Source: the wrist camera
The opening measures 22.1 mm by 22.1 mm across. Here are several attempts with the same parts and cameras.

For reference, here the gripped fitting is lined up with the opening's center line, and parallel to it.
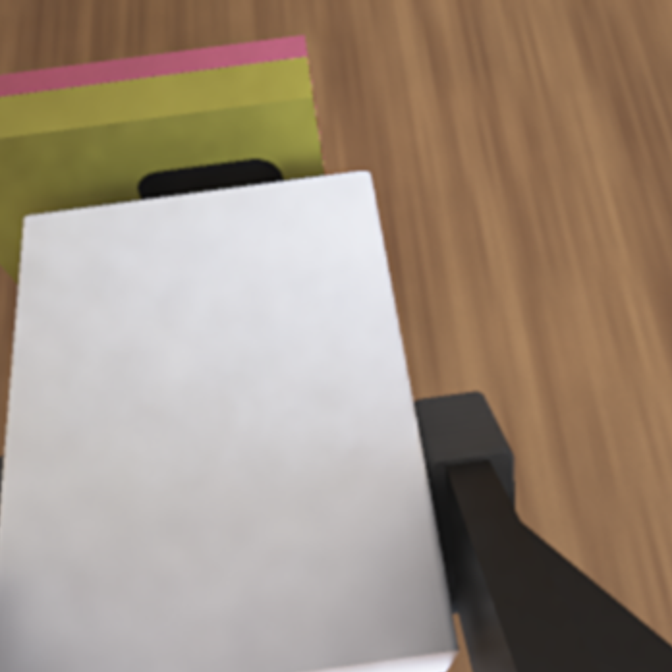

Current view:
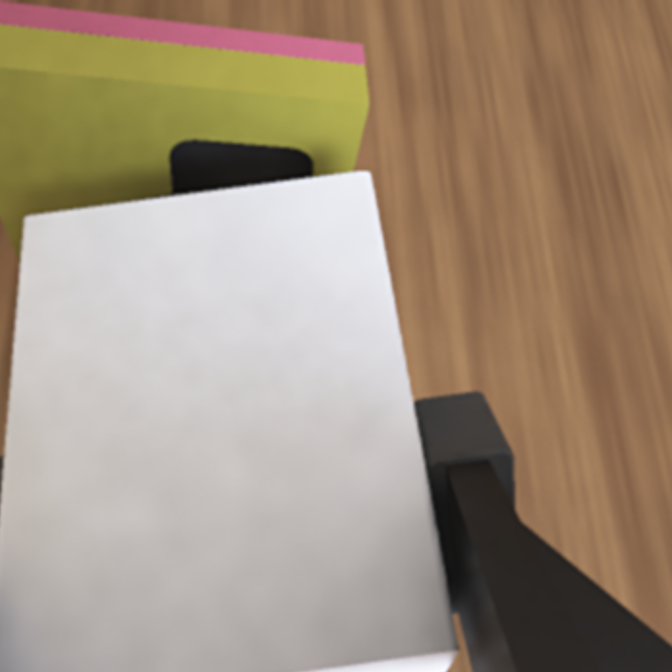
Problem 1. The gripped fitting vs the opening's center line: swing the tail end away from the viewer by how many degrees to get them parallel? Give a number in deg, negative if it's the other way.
1

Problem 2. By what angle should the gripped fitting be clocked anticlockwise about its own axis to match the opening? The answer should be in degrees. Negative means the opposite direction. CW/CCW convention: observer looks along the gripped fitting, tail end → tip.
-14

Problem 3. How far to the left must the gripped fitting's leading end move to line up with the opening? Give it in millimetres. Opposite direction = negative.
-3

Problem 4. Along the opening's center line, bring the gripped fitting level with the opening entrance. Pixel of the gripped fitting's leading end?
(222, 194)

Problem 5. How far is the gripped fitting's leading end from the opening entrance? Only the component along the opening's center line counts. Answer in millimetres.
8 mm

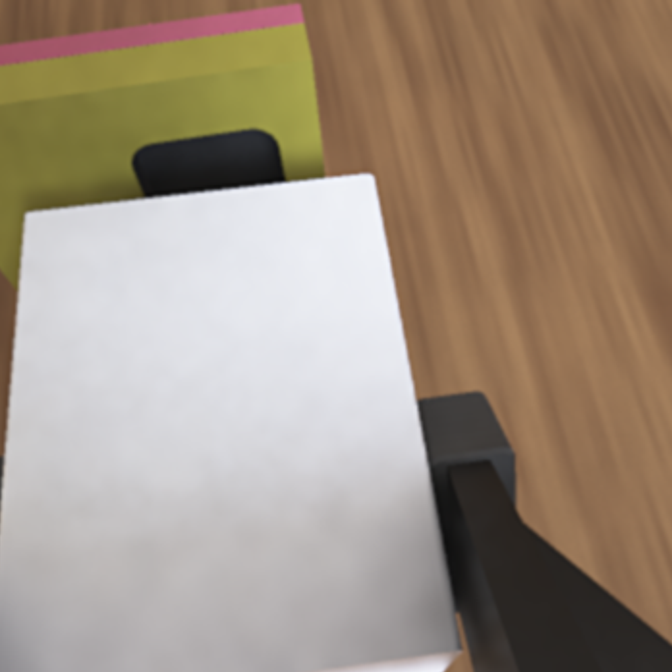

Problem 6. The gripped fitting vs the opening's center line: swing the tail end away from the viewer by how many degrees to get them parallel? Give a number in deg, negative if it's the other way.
-4

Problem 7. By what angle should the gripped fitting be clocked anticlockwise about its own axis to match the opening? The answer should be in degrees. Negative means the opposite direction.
0

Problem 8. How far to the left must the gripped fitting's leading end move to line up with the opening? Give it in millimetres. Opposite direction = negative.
0

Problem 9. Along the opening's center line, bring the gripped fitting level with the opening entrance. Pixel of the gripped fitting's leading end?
(220, 208)

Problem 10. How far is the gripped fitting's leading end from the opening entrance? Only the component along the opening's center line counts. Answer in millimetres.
6 mm

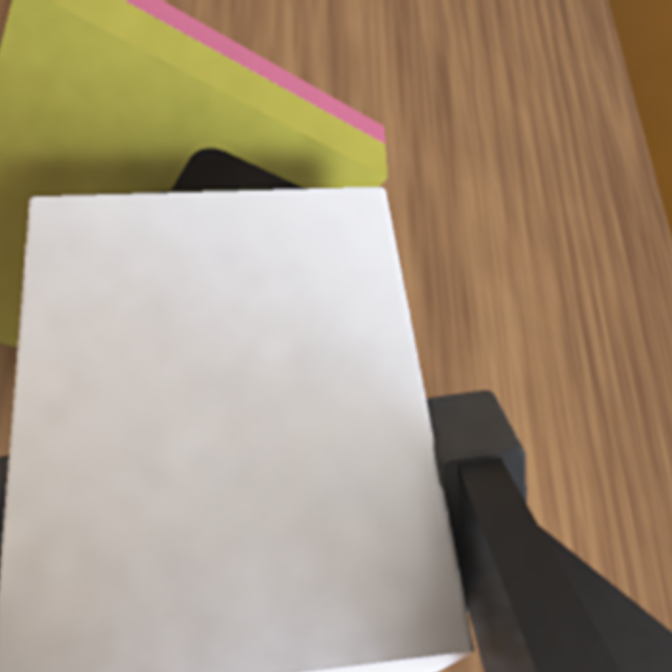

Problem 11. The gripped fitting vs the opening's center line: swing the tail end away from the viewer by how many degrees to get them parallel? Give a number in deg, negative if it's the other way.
-2

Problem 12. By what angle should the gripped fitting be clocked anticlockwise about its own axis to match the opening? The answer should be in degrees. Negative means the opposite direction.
-30

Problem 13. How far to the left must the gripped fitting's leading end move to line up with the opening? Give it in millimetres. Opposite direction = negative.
-2

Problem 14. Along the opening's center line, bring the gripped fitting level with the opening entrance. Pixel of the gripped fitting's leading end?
(224, 190)

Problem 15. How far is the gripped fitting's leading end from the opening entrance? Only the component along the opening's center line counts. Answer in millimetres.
9 mm
